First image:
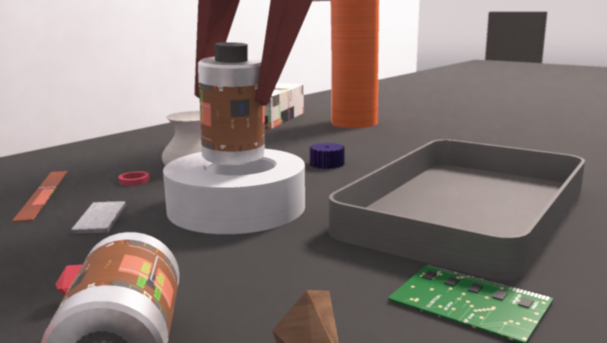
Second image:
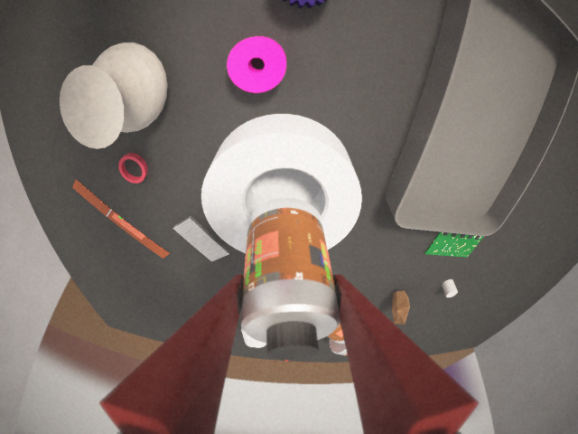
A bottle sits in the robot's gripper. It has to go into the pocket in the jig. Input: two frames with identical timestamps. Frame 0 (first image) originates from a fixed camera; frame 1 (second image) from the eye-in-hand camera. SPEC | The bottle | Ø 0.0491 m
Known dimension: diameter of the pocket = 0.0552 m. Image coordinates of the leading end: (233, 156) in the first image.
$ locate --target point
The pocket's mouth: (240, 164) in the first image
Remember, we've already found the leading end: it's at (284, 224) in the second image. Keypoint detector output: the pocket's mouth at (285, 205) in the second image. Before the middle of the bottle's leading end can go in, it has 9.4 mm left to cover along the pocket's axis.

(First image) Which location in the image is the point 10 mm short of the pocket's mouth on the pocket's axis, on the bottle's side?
(239, 152)
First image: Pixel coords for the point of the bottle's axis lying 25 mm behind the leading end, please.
(232, 125)
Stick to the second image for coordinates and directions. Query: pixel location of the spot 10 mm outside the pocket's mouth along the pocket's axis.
(285, 215)
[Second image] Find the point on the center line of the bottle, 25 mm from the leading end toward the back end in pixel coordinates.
(286, 253)
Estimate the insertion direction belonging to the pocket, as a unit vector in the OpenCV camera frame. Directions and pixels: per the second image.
[0.00, -0.66, 0.75]
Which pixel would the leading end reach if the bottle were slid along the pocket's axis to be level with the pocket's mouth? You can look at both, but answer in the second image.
(285, 215)
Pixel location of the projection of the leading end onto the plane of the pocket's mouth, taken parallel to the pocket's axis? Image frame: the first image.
(233, 167)
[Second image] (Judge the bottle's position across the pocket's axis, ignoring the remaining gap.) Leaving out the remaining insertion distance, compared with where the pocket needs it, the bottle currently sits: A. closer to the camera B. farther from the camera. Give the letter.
B
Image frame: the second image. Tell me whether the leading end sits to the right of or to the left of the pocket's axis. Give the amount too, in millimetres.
0.1 mm left
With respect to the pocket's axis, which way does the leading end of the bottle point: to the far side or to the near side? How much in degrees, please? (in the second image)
1° to the near side
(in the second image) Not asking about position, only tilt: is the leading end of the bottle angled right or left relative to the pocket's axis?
Left
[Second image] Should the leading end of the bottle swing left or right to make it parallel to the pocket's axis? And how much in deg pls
3° right
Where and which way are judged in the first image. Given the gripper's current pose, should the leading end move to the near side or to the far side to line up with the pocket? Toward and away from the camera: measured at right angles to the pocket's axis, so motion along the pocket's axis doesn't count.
Far side
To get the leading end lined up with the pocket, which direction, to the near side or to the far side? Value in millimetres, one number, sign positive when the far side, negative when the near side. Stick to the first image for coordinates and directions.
7.3
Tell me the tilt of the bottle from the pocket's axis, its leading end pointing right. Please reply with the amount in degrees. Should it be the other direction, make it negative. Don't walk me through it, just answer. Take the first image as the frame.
-2
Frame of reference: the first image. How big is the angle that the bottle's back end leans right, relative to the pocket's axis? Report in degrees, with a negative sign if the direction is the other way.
2
